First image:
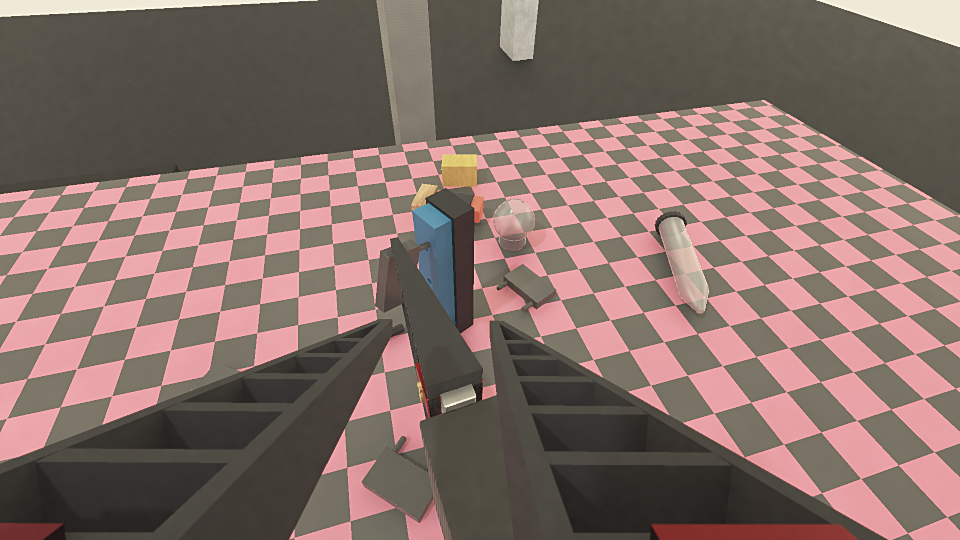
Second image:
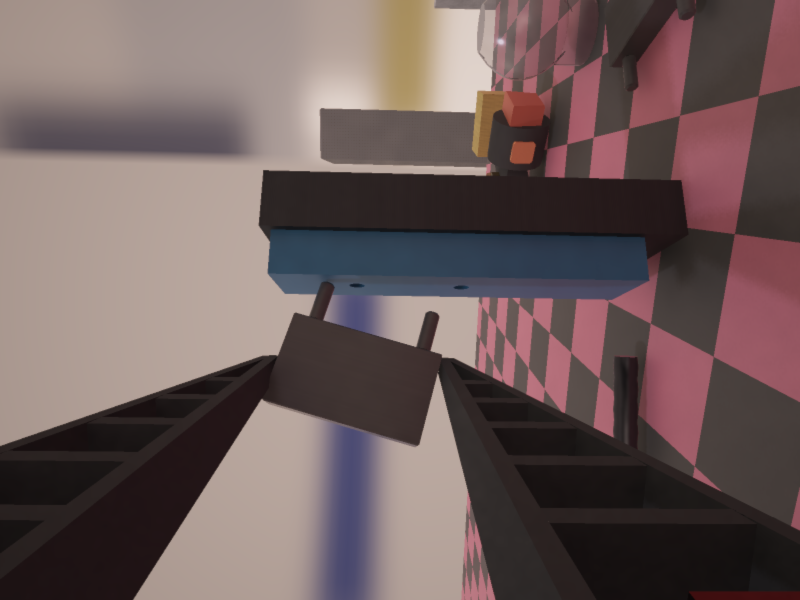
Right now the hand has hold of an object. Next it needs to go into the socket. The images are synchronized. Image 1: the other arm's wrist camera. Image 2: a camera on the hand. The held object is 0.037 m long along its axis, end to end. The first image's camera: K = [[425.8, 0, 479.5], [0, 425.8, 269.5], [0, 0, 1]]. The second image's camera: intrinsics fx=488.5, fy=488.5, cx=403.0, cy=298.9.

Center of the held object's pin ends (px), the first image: (425, 264)
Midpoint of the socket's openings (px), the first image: (428, 265)
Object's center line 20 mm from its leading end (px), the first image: (402, 273)
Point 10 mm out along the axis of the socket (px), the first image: (416, 272)
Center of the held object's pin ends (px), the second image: (380, 298)
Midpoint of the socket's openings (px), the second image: (409, 286)
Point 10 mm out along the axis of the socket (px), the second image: (409, 318)
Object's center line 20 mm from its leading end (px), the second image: (360, 363)
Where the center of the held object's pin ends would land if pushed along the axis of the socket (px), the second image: (380, 281)
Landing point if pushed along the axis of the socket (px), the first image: (431, 260)

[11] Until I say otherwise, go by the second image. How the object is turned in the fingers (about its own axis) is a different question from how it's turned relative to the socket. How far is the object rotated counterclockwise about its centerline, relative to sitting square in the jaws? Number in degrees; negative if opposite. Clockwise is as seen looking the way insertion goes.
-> -1

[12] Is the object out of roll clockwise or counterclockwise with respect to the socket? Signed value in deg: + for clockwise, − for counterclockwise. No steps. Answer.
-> 0

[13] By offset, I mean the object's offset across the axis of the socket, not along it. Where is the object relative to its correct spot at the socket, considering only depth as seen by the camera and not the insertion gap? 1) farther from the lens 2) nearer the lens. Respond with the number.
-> 2

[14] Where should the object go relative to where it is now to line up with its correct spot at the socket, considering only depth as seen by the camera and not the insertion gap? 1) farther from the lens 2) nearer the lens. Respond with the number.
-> 1

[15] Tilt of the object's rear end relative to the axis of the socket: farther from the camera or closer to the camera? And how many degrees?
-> 7° closer

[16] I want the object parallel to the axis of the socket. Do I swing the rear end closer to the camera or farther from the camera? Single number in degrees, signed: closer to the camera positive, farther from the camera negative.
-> -7

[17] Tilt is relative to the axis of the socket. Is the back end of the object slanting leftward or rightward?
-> It slants leftward.

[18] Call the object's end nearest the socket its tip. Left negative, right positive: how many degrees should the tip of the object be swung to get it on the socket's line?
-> -15°
